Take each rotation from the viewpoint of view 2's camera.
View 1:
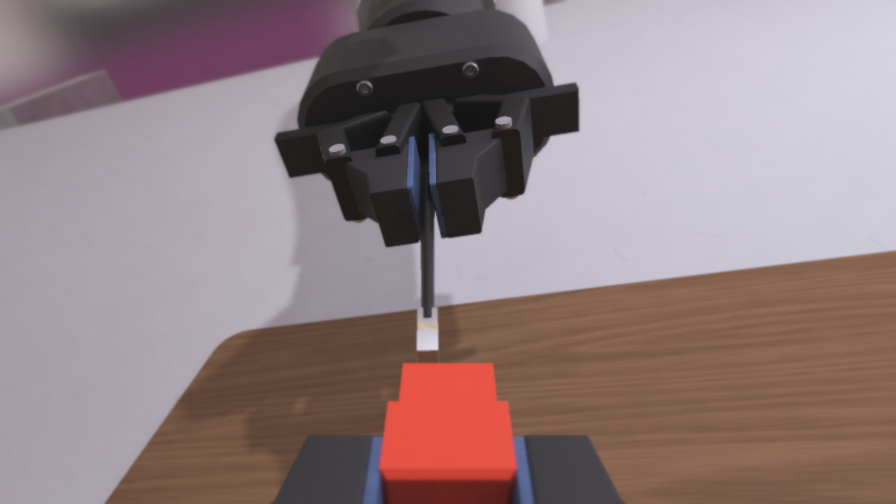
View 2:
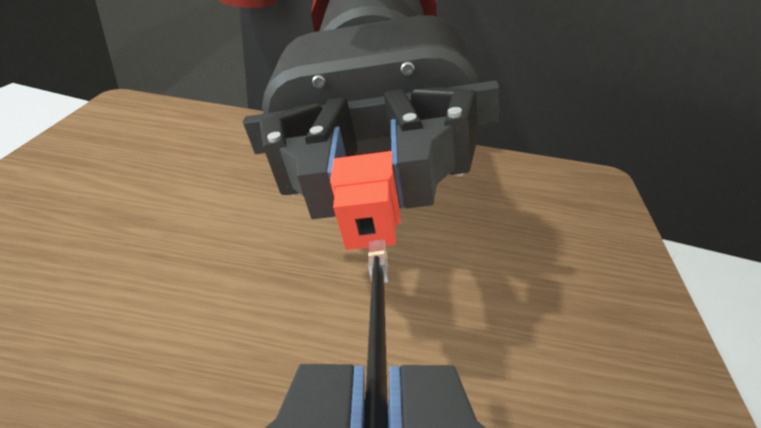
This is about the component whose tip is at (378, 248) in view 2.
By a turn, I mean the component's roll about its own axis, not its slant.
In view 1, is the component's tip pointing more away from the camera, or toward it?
toward

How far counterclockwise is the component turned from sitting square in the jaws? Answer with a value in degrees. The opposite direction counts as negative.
10
